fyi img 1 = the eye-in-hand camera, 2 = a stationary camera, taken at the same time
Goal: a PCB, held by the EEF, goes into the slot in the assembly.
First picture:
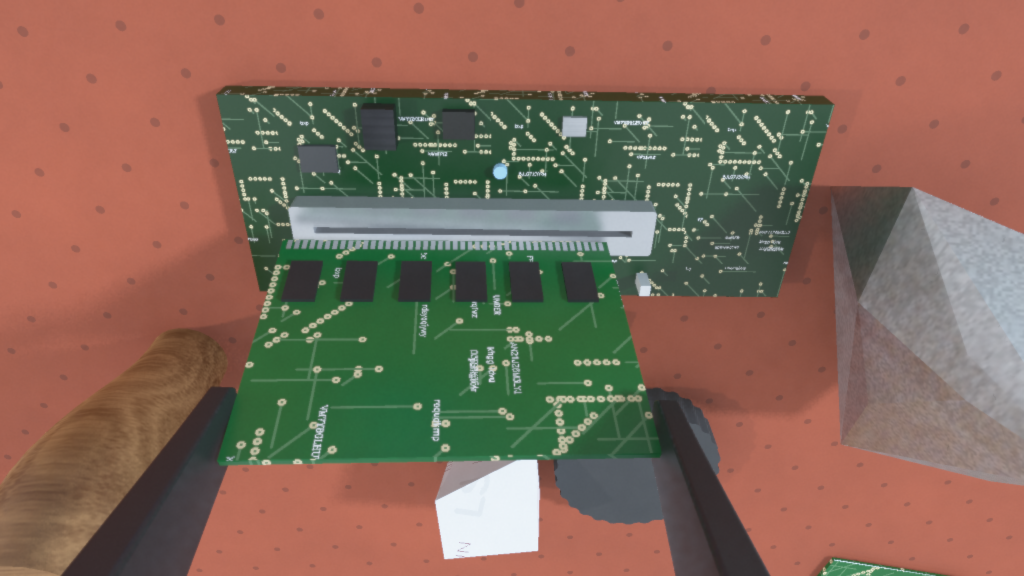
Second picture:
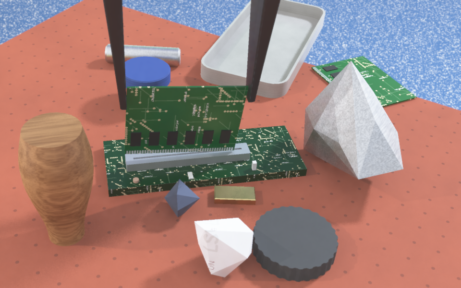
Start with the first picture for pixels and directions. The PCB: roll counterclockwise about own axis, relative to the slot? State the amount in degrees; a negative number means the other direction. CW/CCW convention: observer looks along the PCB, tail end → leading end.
-2

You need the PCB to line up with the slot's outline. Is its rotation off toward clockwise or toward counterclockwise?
It's off toward clockwise.

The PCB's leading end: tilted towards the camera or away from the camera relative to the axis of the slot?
towards

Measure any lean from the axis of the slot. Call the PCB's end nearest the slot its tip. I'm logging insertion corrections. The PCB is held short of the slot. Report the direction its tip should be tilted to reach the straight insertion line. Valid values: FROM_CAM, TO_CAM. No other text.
FROM_CAM

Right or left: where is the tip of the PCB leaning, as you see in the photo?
left

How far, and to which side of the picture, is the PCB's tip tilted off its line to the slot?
4° to the left

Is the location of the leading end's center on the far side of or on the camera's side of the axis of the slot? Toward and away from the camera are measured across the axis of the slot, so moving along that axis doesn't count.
far side

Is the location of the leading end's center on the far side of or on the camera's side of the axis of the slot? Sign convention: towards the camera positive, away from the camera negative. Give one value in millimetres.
-2.0
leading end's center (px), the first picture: (448, 242)
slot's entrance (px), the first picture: (473, 232)
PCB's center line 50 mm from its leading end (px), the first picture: (446, 385)
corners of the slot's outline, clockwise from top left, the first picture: (320, 227), (626, 231), (625, 237), (320, 233)
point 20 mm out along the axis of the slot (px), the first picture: (471, 270)
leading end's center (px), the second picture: (180, 151)
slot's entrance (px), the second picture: (188, 153)
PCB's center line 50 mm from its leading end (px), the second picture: (186, 105)
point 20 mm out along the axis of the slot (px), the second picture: (189, 133)
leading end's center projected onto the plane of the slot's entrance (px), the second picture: (180, 155)
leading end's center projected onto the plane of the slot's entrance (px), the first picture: (448, 236)

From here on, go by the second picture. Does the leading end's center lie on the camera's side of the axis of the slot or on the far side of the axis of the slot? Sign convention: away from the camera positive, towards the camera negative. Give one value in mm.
-2.6

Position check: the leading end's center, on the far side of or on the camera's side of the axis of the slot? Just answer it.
camera's side
